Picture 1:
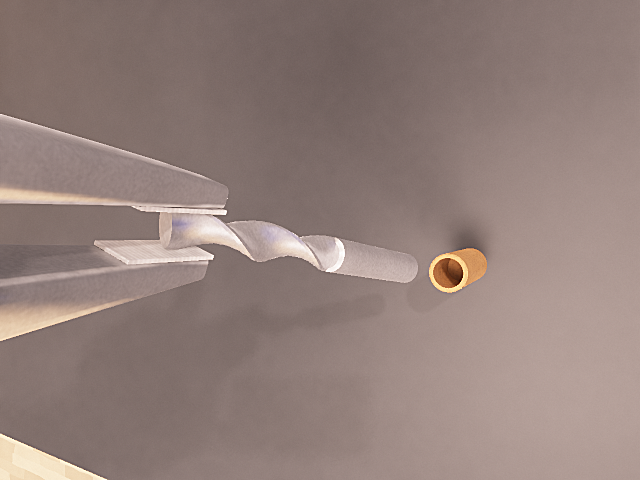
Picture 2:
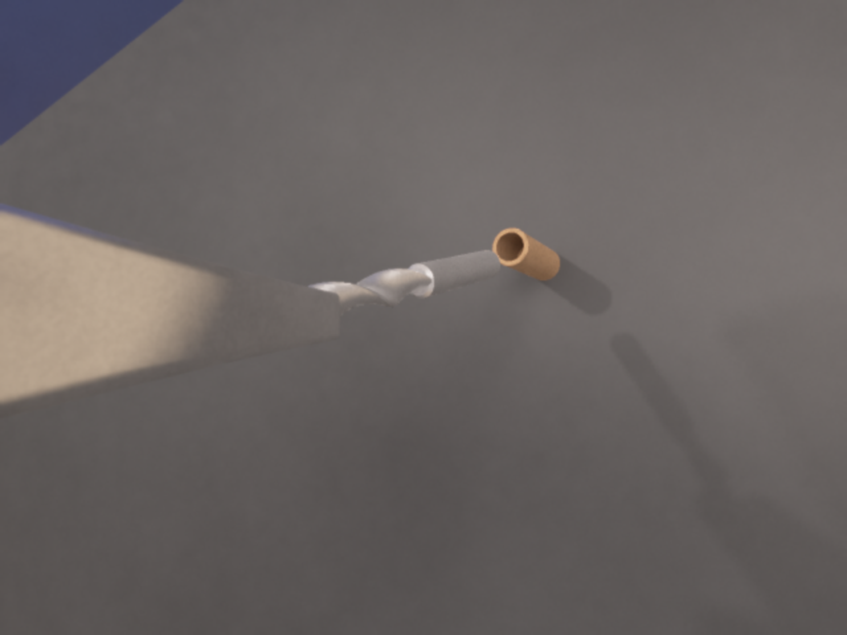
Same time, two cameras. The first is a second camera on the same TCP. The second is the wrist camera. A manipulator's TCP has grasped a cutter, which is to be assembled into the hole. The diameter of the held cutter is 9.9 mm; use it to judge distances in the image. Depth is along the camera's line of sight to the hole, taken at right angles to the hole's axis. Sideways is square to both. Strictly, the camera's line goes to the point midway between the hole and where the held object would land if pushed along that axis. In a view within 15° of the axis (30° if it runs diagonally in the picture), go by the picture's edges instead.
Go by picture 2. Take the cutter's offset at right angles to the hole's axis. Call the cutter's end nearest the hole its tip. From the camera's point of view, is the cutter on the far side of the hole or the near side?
The near side
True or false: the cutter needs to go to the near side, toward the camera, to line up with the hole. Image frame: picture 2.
False
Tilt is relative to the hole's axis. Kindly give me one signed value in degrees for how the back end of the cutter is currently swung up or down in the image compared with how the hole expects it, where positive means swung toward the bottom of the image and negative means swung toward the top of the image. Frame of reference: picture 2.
+16°
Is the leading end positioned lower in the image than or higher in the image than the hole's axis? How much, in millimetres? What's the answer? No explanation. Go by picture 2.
Lower, 8.8 mm
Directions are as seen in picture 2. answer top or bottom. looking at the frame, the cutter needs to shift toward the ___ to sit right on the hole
top
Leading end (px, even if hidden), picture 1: [406, 268]
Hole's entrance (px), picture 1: [448, 273]
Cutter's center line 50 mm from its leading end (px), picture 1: [313, 251]
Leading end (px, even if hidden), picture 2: [488, 264]
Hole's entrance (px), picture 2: [509, 246]
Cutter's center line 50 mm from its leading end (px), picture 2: [403, 285]
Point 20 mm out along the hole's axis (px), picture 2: [489, 235]
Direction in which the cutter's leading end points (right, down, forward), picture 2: [0.55, -0.21, 0.81]
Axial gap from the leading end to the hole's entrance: 20.5 mm
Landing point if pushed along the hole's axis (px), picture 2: [510, 272]
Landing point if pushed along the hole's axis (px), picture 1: [422, 264]
